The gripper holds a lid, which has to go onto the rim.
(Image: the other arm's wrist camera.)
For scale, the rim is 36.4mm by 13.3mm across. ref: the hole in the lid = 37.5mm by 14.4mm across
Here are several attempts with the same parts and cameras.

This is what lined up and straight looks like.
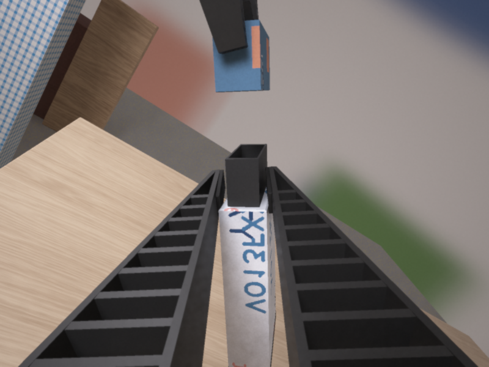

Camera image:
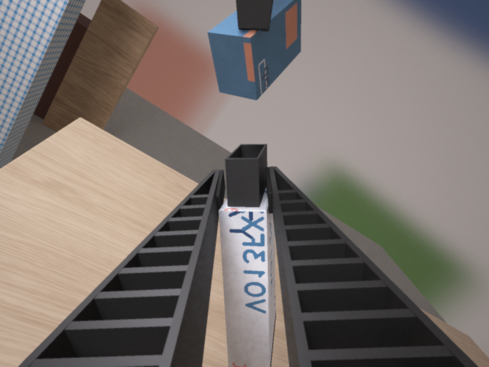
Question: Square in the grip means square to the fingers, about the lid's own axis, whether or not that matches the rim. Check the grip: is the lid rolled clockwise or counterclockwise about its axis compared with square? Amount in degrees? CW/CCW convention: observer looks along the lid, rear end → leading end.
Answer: clockwise, 27°
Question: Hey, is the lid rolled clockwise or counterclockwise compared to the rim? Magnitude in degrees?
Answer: clockwise, 24°
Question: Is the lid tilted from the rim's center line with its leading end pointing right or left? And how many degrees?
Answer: right, 4°
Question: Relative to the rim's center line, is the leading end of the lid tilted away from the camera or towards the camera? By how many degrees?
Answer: away, 31°
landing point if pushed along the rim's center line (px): (264, 150)

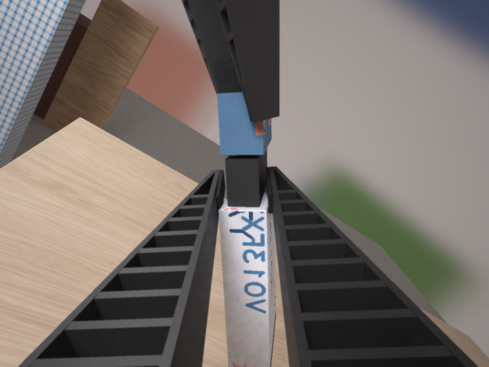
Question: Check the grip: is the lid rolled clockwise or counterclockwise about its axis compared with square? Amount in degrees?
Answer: clockwise, 24°
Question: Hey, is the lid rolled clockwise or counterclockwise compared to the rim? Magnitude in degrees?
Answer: 0°
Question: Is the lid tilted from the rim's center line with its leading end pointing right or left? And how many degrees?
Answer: 0°
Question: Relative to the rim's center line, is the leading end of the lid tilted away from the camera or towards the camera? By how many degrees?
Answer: 0°
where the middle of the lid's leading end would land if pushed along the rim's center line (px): (249, 150)
